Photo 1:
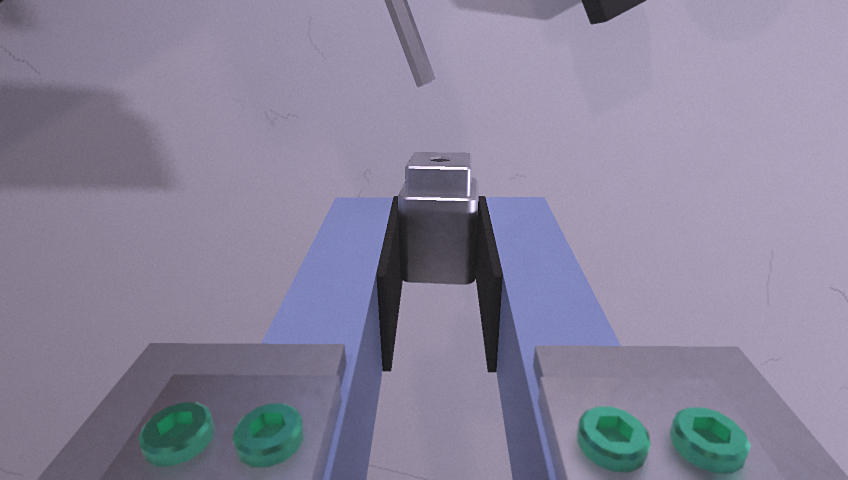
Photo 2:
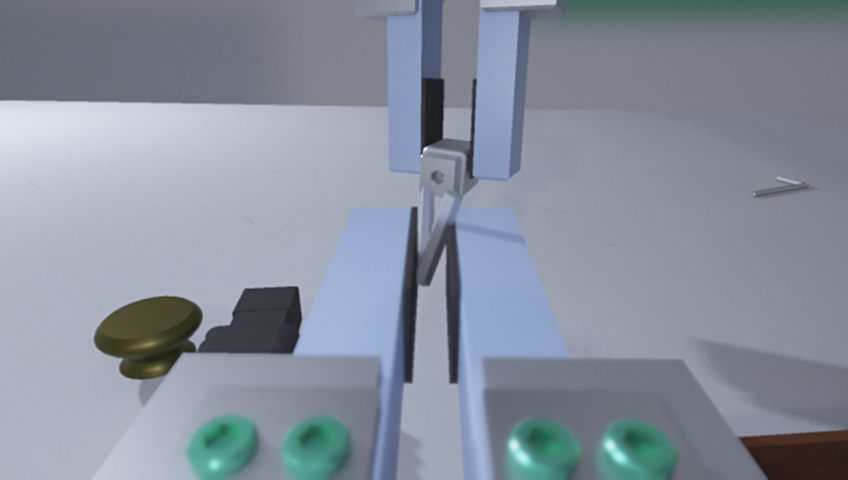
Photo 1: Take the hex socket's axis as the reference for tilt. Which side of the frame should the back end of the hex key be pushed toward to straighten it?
Right

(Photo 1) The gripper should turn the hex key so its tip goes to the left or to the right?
So the tip goes to the left.

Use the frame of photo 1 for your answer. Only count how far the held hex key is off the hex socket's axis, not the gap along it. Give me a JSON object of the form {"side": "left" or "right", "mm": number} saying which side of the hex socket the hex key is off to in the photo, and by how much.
{"side": "left", "mm": 2.6}

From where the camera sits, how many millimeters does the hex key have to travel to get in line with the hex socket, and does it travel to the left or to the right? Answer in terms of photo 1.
2.6 mm, to the right

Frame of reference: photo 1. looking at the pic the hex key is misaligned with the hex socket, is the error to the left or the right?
to the left

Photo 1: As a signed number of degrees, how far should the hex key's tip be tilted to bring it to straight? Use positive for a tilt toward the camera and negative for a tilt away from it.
-4°

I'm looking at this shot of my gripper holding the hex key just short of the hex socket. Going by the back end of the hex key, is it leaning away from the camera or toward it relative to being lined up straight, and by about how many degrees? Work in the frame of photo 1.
Away from the camera, 4°

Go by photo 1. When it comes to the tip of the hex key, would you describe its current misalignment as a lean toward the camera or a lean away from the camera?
Toward
